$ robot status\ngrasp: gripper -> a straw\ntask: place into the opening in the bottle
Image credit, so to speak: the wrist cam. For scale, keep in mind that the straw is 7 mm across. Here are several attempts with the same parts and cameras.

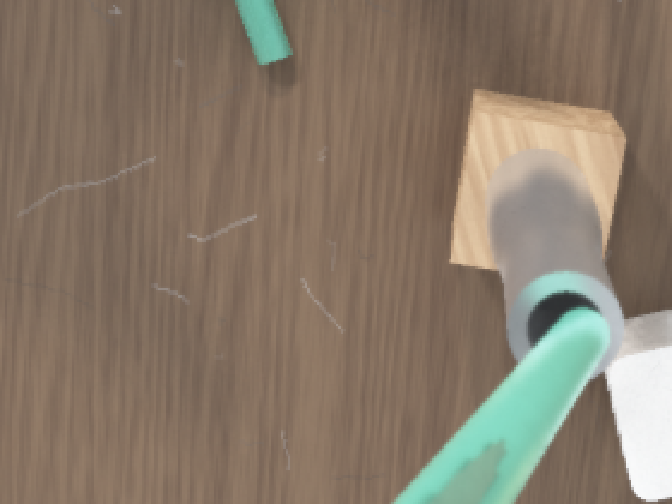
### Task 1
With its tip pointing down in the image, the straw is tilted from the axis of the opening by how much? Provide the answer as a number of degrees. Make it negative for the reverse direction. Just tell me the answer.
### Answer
7

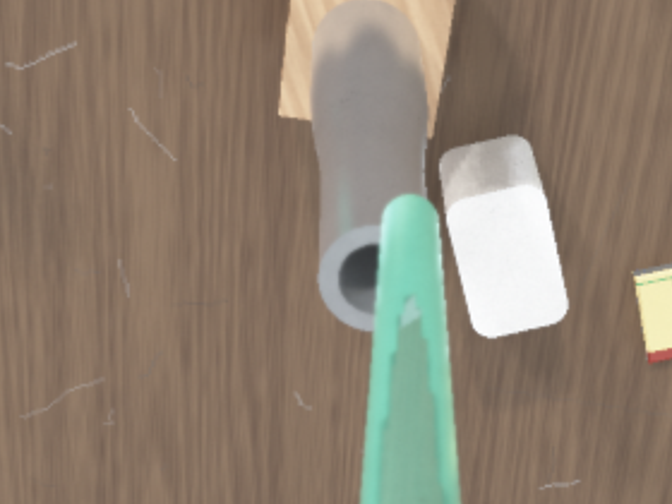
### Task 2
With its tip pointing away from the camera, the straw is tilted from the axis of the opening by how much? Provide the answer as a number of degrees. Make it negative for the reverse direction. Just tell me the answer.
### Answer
11

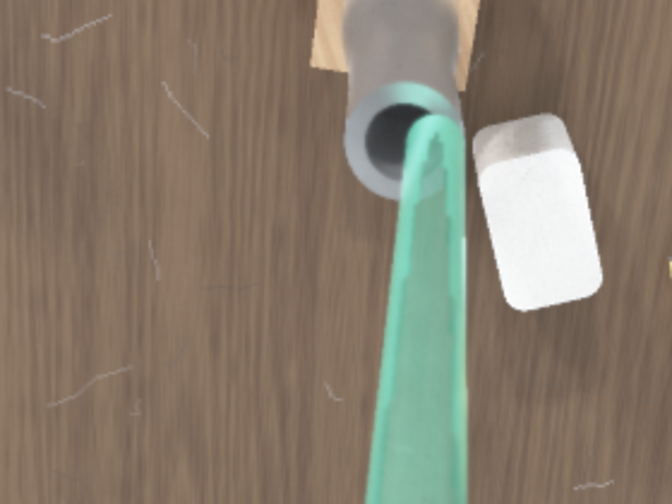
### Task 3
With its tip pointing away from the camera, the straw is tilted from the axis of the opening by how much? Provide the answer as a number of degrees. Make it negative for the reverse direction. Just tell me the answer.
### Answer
0
